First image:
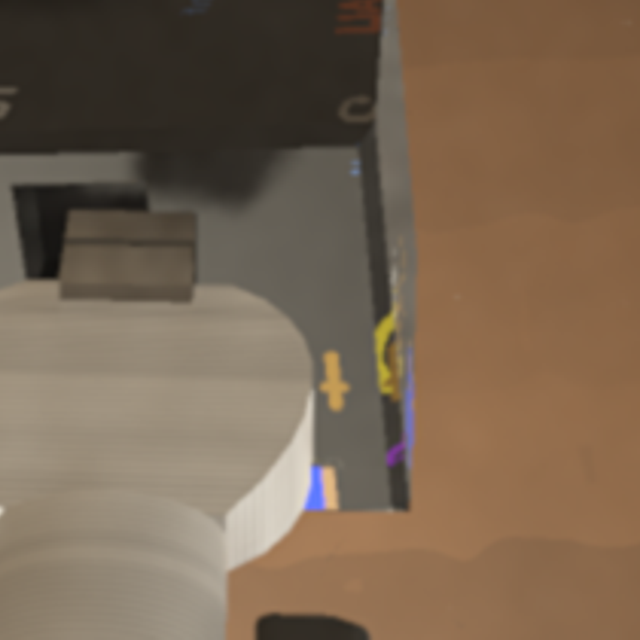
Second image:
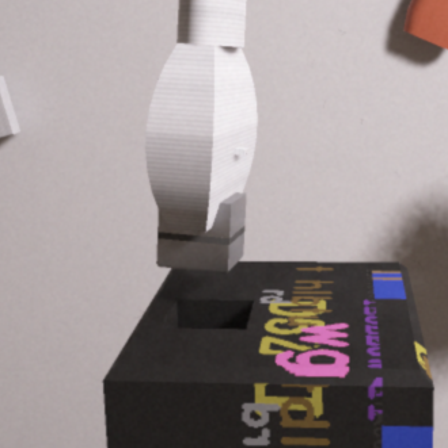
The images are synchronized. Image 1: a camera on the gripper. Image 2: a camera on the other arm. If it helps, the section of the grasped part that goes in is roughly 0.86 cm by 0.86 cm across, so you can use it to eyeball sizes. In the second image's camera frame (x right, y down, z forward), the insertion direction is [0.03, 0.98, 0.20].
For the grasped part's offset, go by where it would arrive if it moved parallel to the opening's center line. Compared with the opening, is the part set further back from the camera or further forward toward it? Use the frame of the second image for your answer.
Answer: Further back

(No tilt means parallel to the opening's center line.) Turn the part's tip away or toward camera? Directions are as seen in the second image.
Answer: away

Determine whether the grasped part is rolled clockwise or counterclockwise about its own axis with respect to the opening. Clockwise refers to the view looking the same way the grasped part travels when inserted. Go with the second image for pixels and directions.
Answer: Clockwise

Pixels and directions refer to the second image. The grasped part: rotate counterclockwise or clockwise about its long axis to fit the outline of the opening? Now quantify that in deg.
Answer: Counterclockwise, 6°
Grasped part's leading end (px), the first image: (134, 260)
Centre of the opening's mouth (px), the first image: (86, 242)
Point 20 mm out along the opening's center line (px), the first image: (33, 416)
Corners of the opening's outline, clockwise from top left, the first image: (13, 186), (144, 183), (159, 299), (31, 300)
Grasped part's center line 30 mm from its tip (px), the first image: (102, 589)
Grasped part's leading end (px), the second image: (201, 262)
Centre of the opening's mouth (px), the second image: (209, 312)
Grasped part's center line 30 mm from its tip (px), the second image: (212, 13)
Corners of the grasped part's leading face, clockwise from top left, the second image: (158, 266), (178, 252), (241, 258), (226, 273)
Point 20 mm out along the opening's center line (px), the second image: (203, 145)
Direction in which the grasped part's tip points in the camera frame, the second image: [-0.05, 0.99, 0.13]
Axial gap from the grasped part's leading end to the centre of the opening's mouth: 4.7 mm
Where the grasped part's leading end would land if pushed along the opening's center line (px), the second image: (202, 299)
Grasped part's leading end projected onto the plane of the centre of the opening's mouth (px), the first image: (144, 223)
